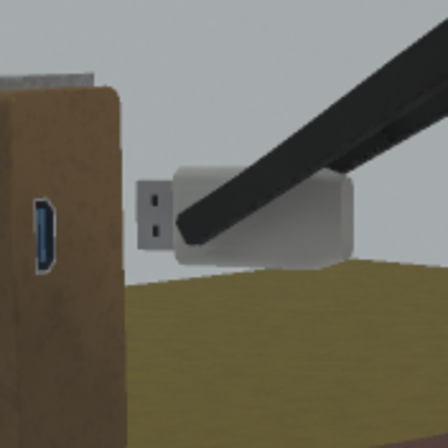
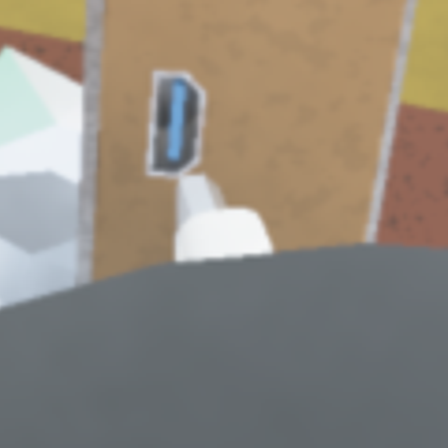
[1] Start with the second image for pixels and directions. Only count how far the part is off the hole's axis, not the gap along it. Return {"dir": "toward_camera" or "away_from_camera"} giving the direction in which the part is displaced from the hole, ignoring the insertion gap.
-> {"dir": "toward_camera"}
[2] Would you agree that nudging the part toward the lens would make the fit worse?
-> Yes
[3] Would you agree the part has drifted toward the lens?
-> Yes
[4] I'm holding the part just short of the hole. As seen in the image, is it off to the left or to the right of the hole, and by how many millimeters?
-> To the right, 3 mm
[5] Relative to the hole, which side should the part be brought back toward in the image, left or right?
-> Left
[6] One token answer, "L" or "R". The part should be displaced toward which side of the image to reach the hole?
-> L
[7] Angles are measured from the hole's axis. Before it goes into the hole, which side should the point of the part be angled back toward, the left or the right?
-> It should be angled back toward the right.
